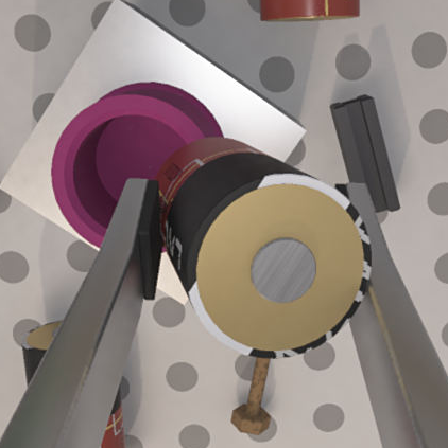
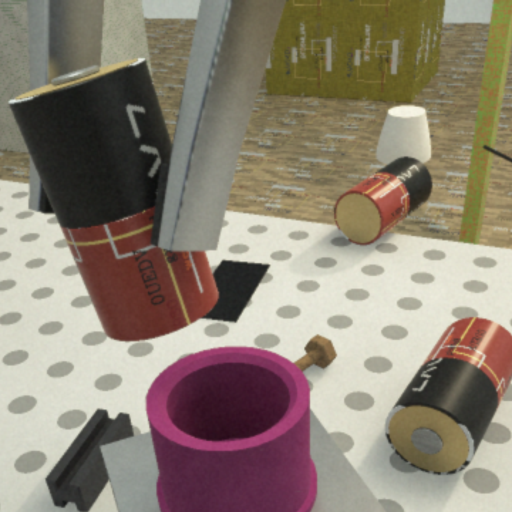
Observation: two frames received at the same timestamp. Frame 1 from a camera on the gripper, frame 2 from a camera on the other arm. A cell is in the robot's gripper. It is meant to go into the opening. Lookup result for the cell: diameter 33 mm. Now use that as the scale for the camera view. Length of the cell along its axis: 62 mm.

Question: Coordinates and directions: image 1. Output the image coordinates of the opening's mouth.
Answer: [134, 178]
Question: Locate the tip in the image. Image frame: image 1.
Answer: [215, 202]
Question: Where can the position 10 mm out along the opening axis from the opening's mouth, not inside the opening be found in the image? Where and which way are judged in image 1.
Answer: [128, 184]
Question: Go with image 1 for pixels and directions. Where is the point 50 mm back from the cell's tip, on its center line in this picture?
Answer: [266, 253]
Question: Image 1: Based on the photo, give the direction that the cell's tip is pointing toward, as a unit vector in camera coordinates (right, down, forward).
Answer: [-0.25, -0.23, 0.94]
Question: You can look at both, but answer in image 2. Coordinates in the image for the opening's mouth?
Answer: [227, 393]
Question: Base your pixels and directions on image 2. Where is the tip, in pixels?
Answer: [161, 311]
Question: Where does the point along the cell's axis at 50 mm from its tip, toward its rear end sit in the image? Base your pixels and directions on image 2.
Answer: [94, 127]
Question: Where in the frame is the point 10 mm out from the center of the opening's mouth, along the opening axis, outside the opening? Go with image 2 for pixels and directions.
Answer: [224, 364]
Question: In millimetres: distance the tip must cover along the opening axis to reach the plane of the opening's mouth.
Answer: 17 mm
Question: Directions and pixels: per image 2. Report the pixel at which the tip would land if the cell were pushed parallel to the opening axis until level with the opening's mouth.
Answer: [170, 362]
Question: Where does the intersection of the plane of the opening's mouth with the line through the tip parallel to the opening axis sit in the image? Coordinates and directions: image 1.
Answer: [218, 189]
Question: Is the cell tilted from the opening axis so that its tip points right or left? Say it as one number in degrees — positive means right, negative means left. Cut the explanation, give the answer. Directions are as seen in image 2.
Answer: +10.1
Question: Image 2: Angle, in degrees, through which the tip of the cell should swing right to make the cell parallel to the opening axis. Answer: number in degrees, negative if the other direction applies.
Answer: -10.1
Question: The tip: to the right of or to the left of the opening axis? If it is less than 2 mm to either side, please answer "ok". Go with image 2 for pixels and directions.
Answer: left
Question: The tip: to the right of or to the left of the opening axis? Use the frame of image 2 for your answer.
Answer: left
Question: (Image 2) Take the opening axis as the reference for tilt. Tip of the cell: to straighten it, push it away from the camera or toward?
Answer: Away
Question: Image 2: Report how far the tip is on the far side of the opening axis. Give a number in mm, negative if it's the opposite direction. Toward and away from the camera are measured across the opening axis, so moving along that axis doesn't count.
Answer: +18
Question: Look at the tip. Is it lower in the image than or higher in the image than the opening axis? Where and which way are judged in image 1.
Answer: lower
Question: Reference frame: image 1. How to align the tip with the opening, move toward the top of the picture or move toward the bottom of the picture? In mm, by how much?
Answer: up, 3 mm
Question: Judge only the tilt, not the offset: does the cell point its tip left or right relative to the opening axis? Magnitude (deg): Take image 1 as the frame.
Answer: left, 13.3 degrees
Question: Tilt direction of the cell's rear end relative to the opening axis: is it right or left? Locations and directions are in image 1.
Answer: right
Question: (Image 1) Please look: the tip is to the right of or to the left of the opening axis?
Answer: right
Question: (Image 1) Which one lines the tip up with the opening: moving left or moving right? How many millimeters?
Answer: left, 23 mm
